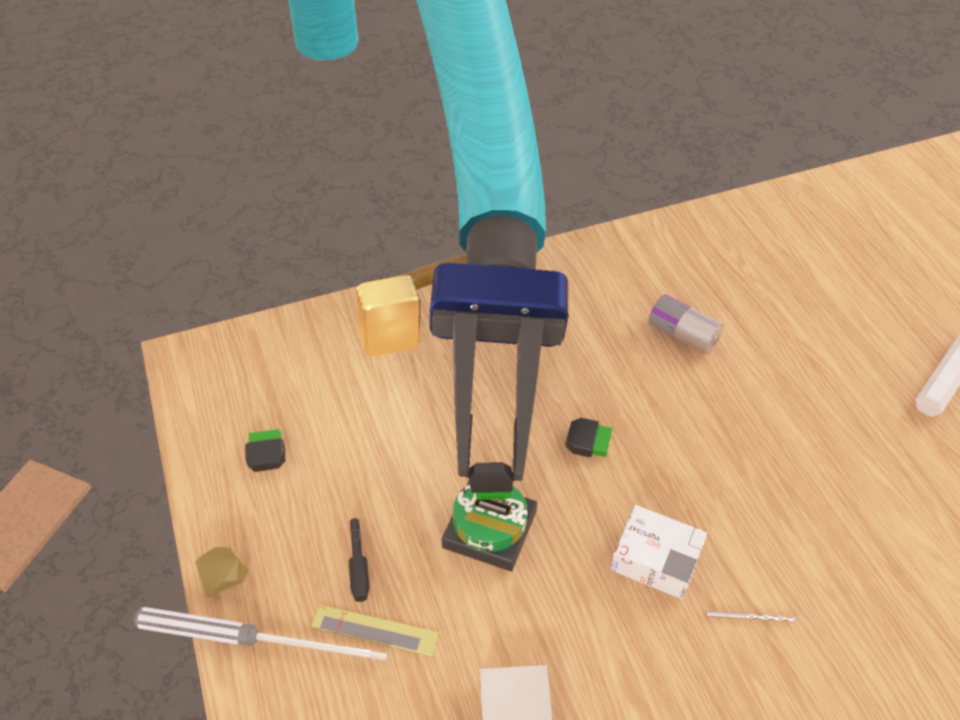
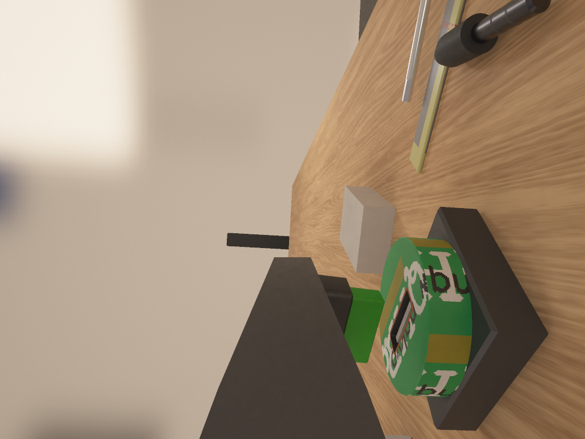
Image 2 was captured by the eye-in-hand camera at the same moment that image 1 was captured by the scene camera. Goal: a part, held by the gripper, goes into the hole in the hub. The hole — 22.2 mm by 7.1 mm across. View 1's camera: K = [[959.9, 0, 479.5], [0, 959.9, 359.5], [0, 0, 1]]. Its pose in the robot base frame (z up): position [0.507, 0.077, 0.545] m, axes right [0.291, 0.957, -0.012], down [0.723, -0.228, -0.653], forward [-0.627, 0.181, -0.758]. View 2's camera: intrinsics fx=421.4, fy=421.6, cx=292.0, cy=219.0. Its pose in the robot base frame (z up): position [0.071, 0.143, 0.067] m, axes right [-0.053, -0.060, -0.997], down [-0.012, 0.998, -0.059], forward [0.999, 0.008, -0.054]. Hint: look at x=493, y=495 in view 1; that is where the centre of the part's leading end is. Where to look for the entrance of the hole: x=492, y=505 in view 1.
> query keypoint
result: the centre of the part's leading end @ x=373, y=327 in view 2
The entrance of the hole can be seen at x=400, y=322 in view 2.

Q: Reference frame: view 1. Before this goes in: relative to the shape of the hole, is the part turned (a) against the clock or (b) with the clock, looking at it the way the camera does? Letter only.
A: a

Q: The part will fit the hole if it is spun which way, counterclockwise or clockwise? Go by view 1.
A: clockwise

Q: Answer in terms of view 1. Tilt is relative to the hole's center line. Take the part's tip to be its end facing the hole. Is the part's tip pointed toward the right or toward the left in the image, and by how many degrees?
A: Toward the right, 5°

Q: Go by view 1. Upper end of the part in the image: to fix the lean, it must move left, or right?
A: right

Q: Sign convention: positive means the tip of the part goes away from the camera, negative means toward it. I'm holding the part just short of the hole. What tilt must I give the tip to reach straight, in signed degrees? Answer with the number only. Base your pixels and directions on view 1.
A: 2

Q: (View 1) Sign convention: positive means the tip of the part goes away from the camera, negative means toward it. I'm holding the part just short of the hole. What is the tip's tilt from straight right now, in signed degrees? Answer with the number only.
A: -2

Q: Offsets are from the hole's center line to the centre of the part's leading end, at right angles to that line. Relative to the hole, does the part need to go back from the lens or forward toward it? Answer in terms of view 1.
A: Forward toward the lens, 2.3 mm.

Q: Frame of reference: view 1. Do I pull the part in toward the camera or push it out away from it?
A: Pull it in toward the camera, 2.3 mm.
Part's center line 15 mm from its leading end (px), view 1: x=491, y=480
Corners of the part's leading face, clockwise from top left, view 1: x=476, y=491, x=511, y=490, x=511, y=499, x=476, y=499
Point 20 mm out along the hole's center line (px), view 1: x=492, y=488
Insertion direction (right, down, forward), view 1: [0.01, 0.65, 0.76]
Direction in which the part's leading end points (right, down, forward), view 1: [0.11, 0.68, 0.72]
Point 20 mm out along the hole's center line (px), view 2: x=335, y=319
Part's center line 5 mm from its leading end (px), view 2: x=356, y=325
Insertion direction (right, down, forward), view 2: [1.00, 0.06, 0.05]
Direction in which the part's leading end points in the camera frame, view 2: [0.98, 0.14, 0.12]
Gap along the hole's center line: 0.0088 m
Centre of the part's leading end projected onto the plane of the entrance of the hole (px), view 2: x=402, y=328
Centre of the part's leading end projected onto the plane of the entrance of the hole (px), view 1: x=493, y=502

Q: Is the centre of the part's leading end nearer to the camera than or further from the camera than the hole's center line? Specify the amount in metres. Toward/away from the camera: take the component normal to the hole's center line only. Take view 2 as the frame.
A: Nearer, 0.0016 m
